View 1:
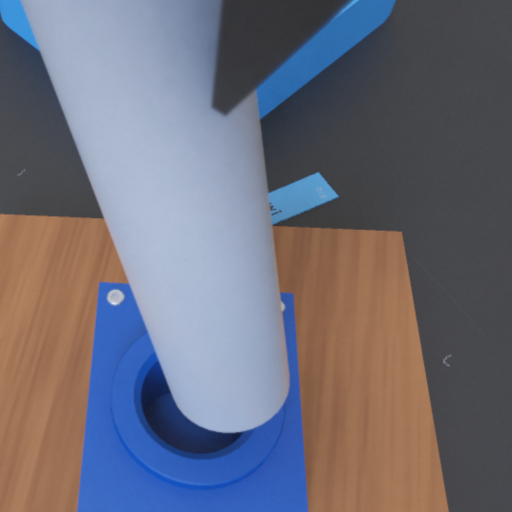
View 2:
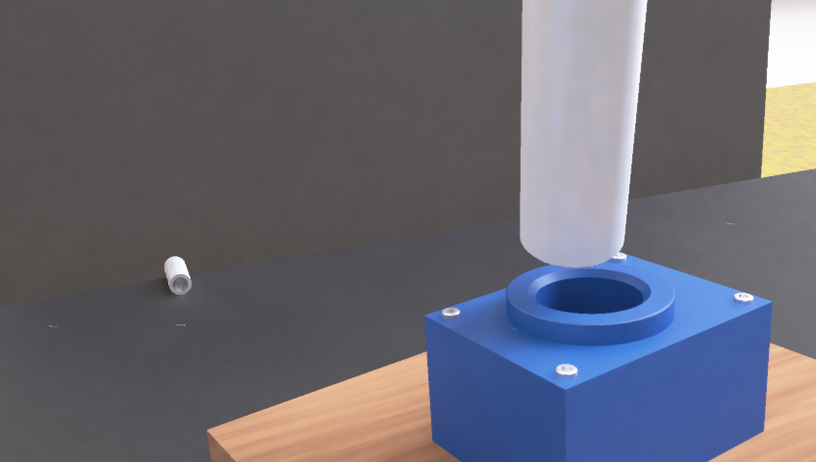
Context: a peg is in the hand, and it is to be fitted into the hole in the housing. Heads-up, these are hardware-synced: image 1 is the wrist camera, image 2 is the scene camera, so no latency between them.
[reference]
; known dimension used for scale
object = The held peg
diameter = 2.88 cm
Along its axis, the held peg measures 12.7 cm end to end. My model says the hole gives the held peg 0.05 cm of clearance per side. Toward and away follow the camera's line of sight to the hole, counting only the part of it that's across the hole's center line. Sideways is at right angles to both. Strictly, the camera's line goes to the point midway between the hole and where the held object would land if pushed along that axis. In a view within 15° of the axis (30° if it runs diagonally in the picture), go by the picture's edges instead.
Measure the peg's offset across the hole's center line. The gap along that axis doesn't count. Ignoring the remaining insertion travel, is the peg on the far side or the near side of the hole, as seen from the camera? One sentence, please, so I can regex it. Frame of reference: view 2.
It is on the far side.
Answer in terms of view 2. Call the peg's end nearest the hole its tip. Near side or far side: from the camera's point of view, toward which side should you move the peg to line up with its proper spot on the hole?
Near side
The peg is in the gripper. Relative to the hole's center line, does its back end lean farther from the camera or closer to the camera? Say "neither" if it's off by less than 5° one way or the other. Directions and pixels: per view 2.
closer
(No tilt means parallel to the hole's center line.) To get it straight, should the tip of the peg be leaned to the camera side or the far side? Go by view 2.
Lean it 17° to the camera side.
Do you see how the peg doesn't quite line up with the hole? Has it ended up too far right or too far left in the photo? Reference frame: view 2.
It's ended up too far left.
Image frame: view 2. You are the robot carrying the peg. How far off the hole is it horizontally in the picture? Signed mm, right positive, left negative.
-4.7 mm
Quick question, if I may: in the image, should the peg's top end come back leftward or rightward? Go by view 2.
It should come back 3° leftward.
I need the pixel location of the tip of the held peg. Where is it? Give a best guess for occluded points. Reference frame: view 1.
(229, 383)
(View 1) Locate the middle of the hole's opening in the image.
(196, 396)
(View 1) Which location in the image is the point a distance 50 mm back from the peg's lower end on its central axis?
(197, 254)
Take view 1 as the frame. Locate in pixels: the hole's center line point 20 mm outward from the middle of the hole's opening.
(204, 370)
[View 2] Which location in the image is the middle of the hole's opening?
(588, 289)
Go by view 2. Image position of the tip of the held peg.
(571, 241)
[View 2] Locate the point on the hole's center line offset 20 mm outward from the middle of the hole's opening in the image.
(588, 221)
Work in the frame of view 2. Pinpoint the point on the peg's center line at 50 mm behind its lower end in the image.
(579, 79)
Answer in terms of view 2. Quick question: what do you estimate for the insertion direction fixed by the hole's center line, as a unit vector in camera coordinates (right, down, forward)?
[0.07, 0.95, 0.31]
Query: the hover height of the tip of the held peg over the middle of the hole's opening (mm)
12.5 mm
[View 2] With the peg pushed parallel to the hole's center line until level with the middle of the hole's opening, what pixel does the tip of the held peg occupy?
(571, 283)
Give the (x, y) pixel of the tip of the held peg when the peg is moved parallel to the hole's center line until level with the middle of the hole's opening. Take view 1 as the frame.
(222, 399)
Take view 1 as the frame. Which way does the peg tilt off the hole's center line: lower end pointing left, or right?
right
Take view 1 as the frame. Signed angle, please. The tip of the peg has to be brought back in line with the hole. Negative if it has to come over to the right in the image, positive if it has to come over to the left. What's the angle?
17°
